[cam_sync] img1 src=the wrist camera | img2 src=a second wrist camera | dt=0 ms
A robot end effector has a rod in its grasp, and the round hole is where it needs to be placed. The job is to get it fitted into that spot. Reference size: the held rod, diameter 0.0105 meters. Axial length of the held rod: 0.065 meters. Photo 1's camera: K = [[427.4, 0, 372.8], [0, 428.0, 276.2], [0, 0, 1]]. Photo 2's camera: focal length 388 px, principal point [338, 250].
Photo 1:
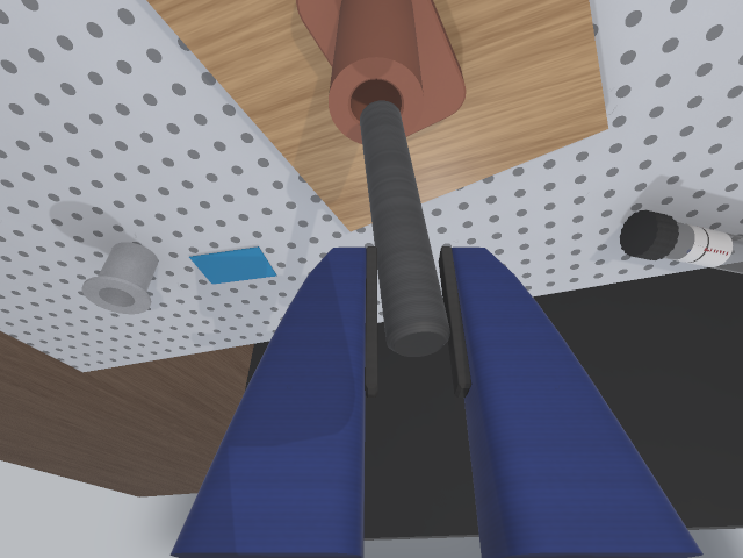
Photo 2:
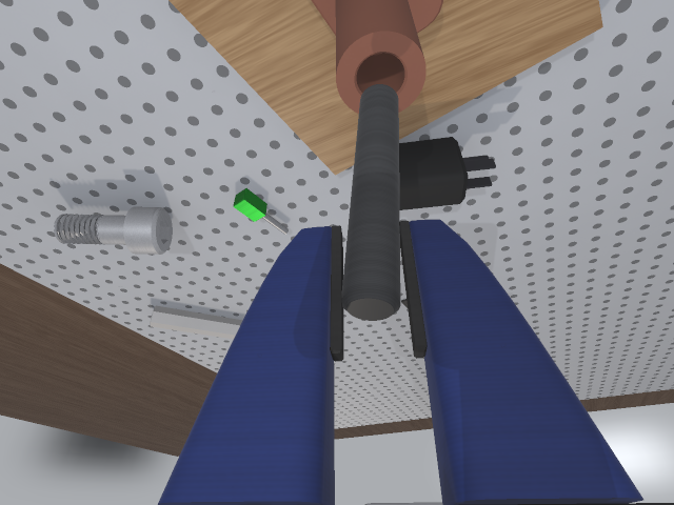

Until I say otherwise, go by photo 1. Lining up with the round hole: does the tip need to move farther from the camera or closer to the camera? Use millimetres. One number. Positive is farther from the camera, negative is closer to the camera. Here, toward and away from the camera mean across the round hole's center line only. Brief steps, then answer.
Photo 1: tip at [380, 117], round hole at [376, 105]
Photo 2: tip at [379, 99], round hole at [380, 78]
Let g be the gap along the axis, d the offset away from photo 1's camera, and s the offset to the right in photo 1
s ≈ 1.0 mm
In photo 1 it looks 2.8 mm out along the axis: 0.51 g + 0.86 d - 0.01 s = 2.8
In photo 2 it looks 5.2 mm out along the axis: 0.49 g - 0.87 d - 0.09 s = 5.2
Solving: g = 8.1 mm, d = -1.5 mm
Answer: 1.5

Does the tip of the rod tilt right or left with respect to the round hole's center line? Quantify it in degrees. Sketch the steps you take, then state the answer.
Tip at [380, 117]
50 mm back along its center line: [407, 273]
If it were straight, that would be at [380, 274]
The difference has a component of 26.3 px right
At about 5.55 px/mm, that's 26.3 / 5.55 = 4.7 mm
Its rear end leans asin(4.7 / 50) = 5° that way, so its tip points left
Answer: Left, 5°
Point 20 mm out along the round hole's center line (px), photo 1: [375, 151]
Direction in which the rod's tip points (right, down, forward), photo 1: [-0.09, -0.79, 0.61]
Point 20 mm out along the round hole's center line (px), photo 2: [386, 119]
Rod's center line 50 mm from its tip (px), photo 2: [373, 243]
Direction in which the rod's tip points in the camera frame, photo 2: [0.09, -0.80, 0.60]
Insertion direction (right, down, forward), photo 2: [-0.01, -0.79, 0.61]
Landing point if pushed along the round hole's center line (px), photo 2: [377, 84]
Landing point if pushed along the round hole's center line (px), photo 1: [379, 100]

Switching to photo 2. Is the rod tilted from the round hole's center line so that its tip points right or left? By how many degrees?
Right, 5°

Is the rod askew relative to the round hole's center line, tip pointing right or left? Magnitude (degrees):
Right, 5°
